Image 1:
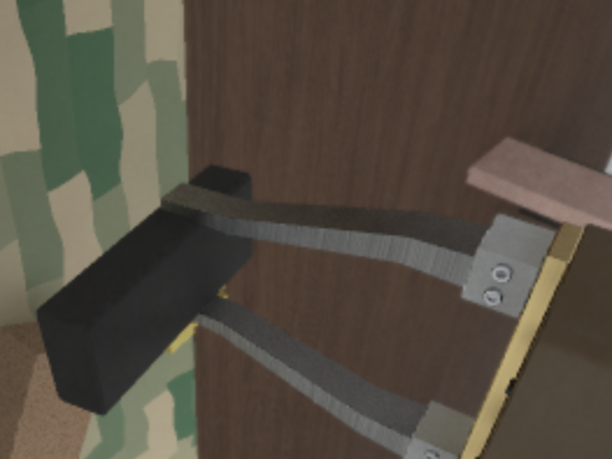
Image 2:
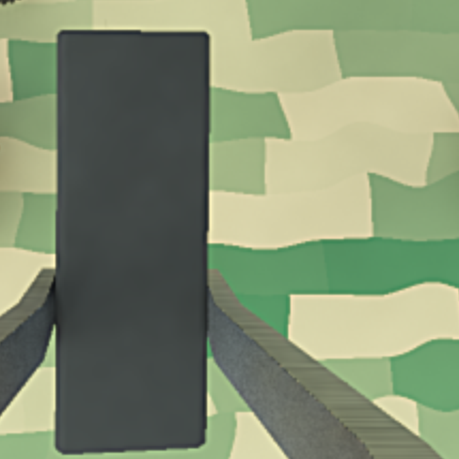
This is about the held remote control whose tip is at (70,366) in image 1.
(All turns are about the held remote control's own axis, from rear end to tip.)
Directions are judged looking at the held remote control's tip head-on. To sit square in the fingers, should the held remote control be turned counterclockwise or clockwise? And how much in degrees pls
clockwise, 6 deg

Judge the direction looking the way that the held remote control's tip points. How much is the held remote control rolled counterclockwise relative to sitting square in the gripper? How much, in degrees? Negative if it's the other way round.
-6

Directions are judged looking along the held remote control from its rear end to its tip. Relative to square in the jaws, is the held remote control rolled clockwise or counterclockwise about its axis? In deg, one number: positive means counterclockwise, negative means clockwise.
-6
